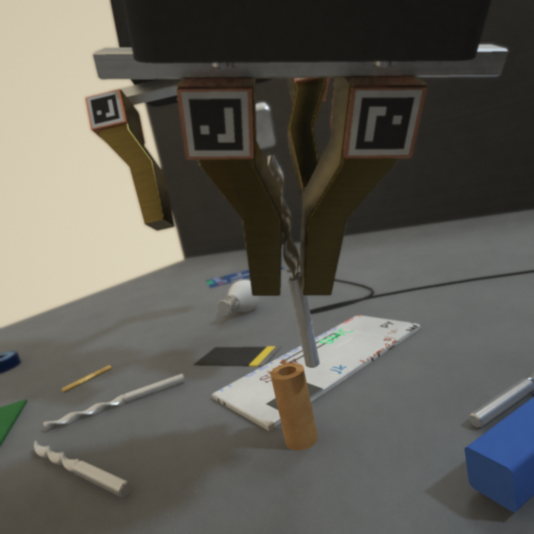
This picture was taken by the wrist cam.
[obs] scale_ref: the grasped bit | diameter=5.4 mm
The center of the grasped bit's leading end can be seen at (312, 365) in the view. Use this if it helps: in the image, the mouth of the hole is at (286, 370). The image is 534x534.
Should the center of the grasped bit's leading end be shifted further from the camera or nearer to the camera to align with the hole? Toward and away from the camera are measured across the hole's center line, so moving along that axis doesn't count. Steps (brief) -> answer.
Lower end at (312, 365), hole at (286, 370)
Gap along the axis ≈ 3.6 mm
Pushed straight in, it lands at (314, 373)
Its miss has a component of 8.5 px nearer to the camera
Scale that way ≈ 1.21 px/mm
Offset = 8.5 / 1.21 = 7.0 mm
Final answer: Further

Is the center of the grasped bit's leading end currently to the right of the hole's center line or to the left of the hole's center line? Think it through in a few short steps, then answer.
Lower end at (312, 365), hole at (286, 370)
Gap along the axis ≈ 3.6 mm
Pushed straight in, it lands at (314, 373)
Its miss has a component of 26.5 px to the right
Scale that way ≈ 2.66 px/mm
Offset = 26.5 / 2.66 = 10.0 mm
Final answer: Right
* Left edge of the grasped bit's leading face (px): (307, 366)
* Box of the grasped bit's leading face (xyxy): [307, 362, 318, 367]
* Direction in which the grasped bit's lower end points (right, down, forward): [0.20, 0.96, 0.20]
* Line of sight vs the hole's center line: 65 degrees
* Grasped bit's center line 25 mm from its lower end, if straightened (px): (299, 300)
